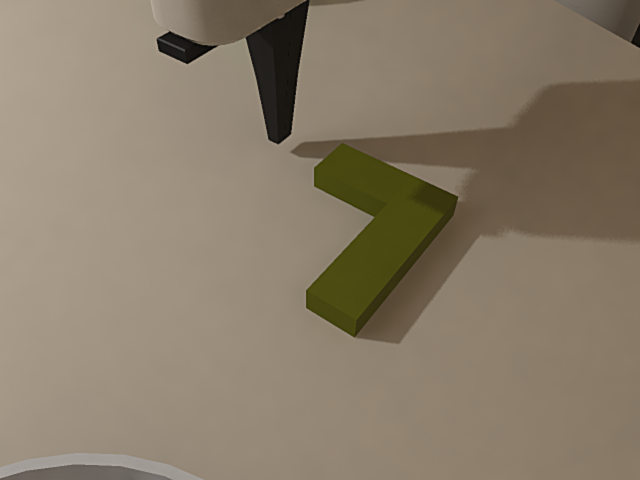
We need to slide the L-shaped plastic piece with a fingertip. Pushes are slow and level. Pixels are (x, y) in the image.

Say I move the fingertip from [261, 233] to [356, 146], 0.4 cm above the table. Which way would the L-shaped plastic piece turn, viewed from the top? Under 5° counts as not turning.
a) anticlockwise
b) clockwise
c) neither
b
